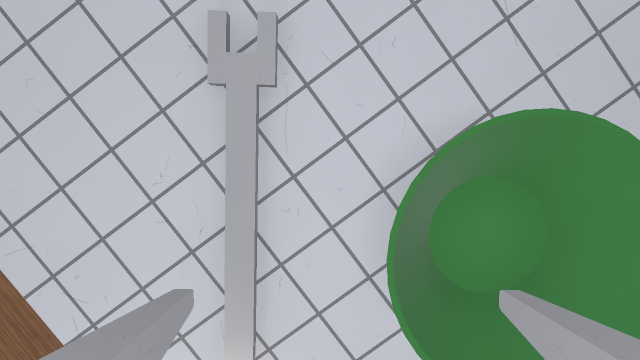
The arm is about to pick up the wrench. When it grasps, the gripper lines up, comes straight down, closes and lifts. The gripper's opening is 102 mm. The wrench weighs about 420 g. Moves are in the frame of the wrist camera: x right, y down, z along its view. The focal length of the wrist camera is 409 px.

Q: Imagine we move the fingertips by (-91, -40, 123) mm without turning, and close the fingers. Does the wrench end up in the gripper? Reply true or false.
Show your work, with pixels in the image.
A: Open fingertips: (109, 178) and (270, 179)
Their height above the table: 7 mm
Way in: clear.
The fingers overlap it by 4 mm from their tips.
Width at the pads: 18 mm
Once gripped, the pads press on it head-on.
Weight: about 420 g
Center of mass: (241, 179), 1 mm horizontally from the middle of where it's gripped
The pads can hold that.
Answer: true
